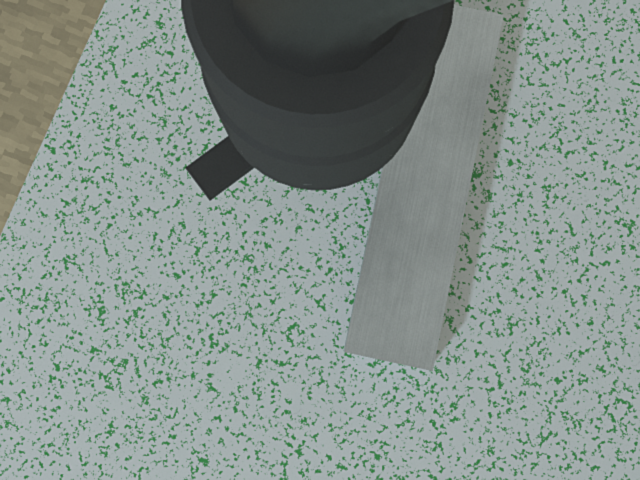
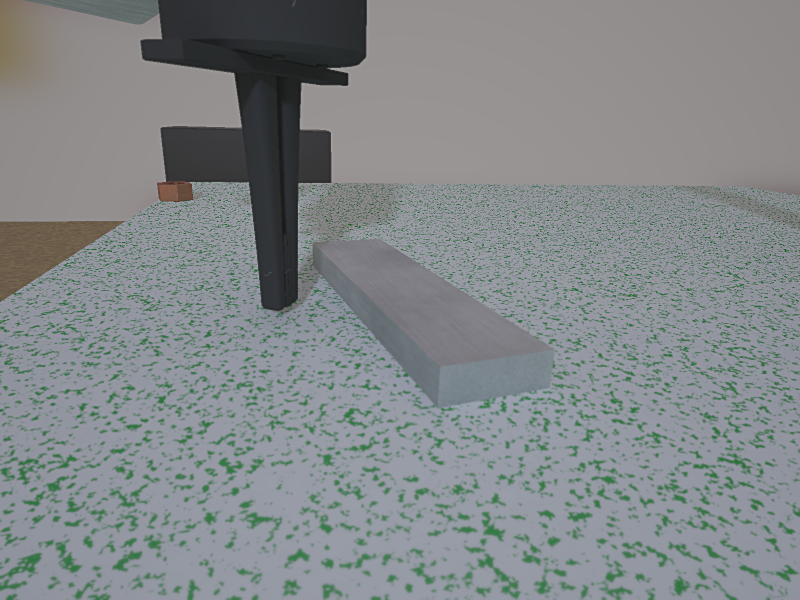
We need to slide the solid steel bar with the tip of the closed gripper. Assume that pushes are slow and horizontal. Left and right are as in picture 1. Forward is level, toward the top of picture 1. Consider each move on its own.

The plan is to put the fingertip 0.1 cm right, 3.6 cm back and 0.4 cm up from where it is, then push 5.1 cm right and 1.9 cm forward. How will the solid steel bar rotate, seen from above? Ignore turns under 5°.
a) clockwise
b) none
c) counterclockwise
b

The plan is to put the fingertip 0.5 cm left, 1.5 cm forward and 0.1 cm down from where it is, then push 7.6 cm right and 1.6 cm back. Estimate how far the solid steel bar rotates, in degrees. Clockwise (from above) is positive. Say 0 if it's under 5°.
26

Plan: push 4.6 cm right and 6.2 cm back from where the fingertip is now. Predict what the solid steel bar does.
It slides, and turns counterclockwise by about 20° (seen from above).

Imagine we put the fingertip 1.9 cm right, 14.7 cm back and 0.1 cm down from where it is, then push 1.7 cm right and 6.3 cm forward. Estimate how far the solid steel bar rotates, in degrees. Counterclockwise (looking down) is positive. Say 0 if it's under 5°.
0

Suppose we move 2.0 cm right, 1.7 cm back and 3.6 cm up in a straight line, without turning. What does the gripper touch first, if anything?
Nothing

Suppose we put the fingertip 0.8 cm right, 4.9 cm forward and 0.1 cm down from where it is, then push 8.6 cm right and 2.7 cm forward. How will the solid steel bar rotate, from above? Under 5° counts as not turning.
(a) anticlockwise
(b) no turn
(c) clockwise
c

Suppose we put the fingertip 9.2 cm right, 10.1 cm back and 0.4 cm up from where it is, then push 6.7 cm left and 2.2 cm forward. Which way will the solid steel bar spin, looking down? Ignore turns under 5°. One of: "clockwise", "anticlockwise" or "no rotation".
clockwise

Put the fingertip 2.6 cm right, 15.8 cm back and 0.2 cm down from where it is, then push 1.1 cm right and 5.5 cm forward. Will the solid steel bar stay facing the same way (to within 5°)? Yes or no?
Yes

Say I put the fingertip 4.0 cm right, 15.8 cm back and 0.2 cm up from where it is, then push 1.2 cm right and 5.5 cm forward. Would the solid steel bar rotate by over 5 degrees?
No
